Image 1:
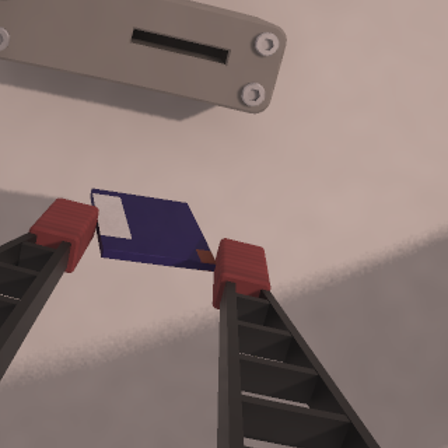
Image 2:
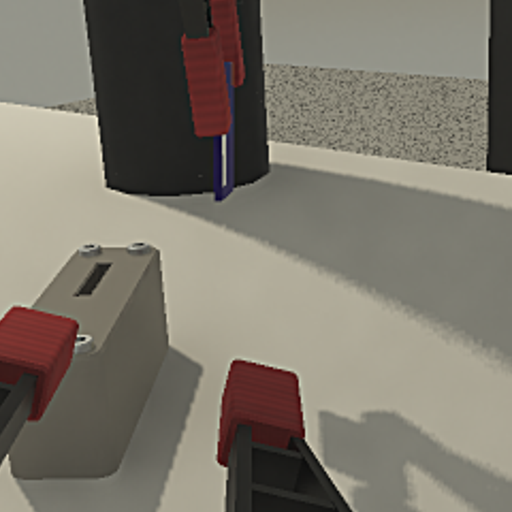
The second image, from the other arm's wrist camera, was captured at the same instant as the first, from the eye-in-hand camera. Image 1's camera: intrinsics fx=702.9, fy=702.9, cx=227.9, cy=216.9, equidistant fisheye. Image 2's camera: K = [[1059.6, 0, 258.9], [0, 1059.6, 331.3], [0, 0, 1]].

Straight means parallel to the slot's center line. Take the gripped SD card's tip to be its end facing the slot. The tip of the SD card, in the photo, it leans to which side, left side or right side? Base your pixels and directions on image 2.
left

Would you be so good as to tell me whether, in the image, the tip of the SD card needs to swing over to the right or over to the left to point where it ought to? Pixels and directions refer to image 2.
It needs to swing 4° over to the right.

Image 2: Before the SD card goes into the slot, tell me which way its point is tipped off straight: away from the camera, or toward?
Toward

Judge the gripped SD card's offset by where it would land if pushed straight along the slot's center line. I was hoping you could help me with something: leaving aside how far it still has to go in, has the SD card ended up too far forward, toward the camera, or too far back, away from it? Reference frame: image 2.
forward

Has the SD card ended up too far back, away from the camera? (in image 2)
No

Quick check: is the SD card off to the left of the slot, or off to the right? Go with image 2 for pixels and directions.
It's off to the right.

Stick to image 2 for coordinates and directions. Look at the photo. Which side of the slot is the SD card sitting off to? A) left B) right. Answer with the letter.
B
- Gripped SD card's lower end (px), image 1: (139, 199)
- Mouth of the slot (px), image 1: (179, 46)
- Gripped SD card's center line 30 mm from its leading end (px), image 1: (158, 256)
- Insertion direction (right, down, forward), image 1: [-0.12, -0.35, 0.93]
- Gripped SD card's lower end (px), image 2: (224, 195)
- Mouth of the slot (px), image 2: (93, 278)
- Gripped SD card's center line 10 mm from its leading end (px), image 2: (224, 154)
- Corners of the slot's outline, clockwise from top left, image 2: (97, 263), (111, 262), (89, 294), (74, 295)
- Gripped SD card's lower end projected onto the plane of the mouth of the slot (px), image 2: (230, 277)
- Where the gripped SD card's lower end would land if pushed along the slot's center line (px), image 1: (138, 173)

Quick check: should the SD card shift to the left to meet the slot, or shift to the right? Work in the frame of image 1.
It should shift to the right.

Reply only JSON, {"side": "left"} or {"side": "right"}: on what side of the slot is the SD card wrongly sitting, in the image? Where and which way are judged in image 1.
{"side": "left"}
